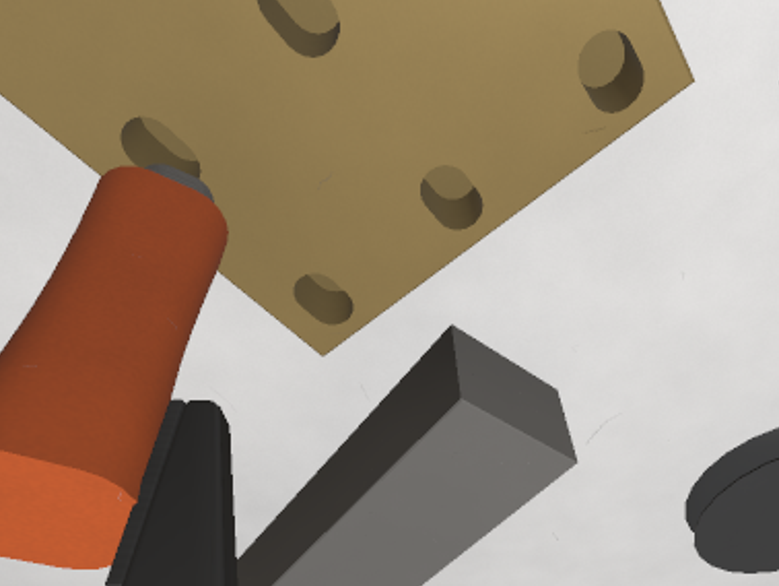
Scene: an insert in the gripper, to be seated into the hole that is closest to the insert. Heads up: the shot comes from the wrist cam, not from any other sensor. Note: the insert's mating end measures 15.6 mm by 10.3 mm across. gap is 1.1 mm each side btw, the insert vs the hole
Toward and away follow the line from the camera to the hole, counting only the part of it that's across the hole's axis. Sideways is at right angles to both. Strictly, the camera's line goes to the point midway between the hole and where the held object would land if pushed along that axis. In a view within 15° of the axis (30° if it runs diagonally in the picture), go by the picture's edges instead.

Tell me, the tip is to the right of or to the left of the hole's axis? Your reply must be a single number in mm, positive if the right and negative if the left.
6
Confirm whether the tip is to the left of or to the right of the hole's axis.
right
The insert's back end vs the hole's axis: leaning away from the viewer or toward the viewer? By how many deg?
0°
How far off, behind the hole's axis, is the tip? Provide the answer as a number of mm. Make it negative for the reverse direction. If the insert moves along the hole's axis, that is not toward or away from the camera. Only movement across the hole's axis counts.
0
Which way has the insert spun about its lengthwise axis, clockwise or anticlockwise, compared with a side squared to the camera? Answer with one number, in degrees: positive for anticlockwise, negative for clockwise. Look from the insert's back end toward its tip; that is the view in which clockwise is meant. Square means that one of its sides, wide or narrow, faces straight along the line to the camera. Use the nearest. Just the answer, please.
7
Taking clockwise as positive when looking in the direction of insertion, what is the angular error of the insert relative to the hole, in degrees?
-23°
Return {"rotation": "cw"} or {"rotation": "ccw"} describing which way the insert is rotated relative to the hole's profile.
{"rotation": "ccw"}
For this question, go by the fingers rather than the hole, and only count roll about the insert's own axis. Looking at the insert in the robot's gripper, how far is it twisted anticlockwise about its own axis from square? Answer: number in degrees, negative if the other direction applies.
-30
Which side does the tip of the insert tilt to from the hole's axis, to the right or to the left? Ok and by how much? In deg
0°
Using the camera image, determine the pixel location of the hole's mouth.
[161, 155]
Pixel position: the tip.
[178, 191]
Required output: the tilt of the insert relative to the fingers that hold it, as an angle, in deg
9
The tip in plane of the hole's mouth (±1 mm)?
no
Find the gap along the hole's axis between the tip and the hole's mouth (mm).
9
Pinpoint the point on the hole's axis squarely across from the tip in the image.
[152, 173]
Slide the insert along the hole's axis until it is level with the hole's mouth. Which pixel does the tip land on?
[186, 172]
